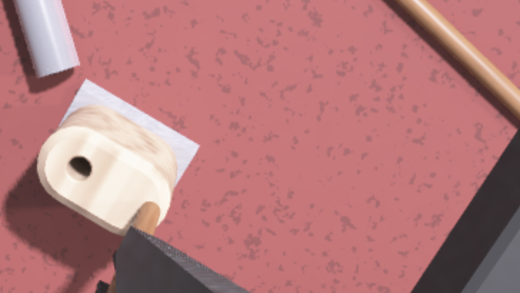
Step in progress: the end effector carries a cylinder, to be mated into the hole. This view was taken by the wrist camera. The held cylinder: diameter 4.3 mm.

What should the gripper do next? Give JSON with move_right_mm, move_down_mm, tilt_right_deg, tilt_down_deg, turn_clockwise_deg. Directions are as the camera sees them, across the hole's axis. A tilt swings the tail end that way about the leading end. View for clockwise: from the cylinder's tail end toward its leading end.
{"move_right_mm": -14.5, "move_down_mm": -7.9, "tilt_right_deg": 1, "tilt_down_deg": -2, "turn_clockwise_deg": 0}
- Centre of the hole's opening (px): (78, 169)
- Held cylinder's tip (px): (150, 211)
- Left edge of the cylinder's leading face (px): (139, 210)
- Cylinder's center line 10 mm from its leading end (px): (144, 225)
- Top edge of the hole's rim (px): (78, 156)
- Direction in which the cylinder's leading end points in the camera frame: [0.20, -0.33, 0.92]
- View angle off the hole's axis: 14.8°
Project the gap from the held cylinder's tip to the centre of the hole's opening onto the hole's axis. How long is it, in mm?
Unclear when looking along the axis: about 0 to 7 mm. A side view would settle it.
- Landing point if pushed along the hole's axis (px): (150, 210)
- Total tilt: 2.4°
